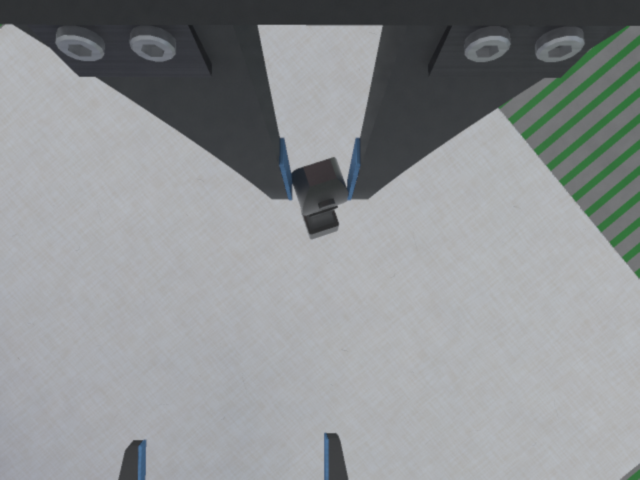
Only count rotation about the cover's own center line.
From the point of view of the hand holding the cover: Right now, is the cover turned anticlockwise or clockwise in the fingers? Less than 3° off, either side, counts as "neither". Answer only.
anticlockwise
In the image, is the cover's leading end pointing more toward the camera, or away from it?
away
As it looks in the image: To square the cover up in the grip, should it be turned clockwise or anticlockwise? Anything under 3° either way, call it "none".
clockwise
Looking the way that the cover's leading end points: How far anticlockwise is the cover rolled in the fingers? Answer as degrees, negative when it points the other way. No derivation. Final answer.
18.6
